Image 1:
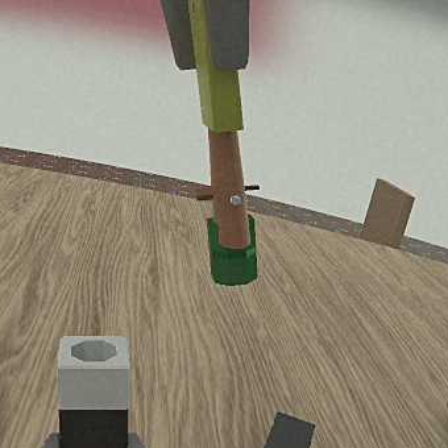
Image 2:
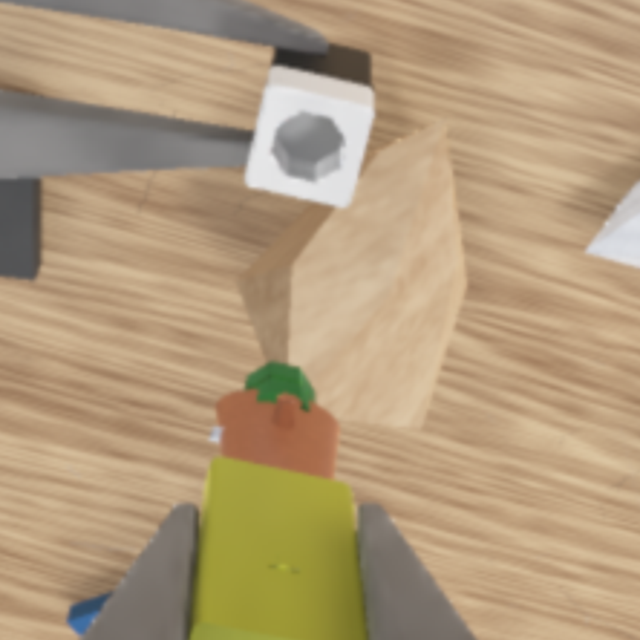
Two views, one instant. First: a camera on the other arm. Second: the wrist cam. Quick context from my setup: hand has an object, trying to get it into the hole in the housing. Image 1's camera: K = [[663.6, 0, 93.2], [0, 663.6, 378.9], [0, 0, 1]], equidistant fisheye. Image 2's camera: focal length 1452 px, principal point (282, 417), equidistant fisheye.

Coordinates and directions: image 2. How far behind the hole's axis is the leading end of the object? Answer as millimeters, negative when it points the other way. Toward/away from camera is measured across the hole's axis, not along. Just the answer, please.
23
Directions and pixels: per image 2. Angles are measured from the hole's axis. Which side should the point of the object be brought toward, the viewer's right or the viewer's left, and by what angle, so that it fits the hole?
The viewer's right, 2°
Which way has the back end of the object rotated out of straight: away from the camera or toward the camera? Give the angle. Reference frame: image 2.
Toward the camera, 8°
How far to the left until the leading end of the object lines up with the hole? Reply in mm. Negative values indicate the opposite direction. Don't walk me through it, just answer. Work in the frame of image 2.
0
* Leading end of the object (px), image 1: (234, 277)
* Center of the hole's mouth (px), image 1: (93, 350)
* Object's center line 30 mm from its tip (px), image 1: (218, 92)
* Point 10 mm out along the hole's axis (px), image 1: (93, 293)
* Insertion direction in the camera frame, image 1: [0.00, 0.87, 0.49]
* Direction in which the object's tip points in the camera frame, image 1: [0.14, 0.87, 0.47]
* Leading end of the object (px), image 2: (277, 394)
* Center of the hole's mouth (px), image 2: (308, 147)
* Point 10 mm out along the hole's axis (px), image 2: (304, 179)
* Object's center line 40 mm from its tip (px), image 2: (278, 571)
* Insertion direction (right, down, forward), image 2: [0.05, -0.48, 0.88]
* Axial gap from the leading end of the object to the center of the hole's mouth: 12 mm
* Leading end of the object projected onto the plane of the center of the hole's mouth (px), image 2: (283, 344)
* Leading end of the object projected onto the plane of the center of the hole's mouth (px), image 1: (227, 344)
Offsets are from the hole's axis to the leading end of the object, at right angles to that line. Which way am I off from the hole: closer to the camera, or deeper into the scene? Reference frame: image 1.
Deeper into the scene.
